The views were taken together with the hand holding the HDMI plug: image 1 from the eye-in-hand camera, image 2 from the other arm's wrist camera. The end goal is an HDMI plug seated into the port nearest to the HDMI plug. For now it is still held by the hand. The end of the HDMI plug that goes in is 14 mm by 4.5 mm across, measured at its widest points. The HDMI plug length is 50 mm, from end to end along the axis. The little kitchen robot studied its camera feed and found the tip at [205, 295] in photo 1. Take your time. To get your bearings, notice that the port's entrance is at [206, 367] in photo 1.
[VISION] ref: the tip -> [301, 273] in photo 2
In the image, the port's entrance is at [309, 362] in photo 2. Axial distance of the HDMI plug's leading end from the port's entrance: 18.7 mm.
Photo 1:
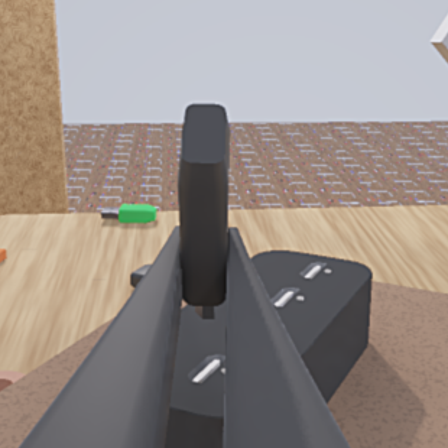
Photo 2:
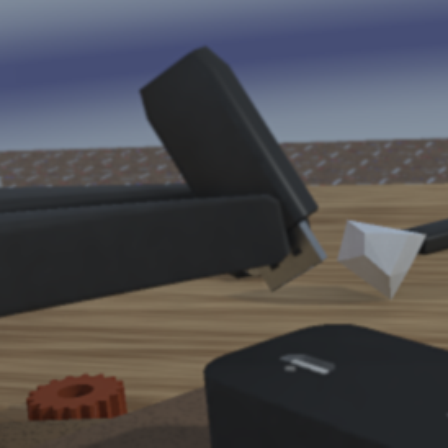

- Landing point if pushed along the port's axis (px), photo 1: [206, 367]
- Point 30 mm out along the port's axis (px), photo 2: [296, 219]

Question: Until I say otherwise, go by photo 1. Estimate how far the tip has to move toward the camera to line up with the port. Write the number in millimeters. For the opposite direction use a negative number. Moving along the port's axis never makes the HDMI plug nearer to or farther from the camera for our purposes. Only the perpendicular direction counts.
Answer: 0.0
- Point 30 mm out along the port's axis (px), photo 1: [205, 249]
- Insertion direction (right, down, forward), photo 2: [0.10, 0.99, 0.10]
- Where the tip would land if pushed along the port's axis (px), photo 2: [310, 362]
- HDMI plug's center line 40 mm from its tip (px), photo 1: [204, 170]

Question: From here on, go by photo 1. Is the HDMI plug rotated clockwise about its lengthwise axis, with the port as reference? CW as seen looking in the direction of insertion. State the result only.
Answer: No

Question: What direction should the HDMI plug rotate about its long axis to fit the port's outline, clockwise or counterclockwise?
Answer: Clockwise

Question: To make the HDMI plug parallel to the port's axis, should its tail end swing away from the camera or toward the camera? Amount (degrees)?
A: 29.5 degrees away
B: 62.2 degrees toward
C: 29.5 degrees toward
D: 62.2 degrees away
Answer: A

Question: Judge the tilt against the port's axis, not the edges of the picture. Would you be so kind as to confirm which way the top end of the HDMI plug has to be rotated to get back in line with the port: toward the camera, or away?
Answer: Away
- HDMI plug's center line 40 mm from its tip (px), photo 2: [197, 108]

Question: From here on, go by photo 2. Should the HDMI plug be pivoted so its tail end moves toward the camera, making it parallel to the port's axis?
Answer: Yes

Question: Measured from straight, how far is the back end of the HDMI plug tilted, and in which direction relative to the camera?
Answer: 12.6°, away from the camera
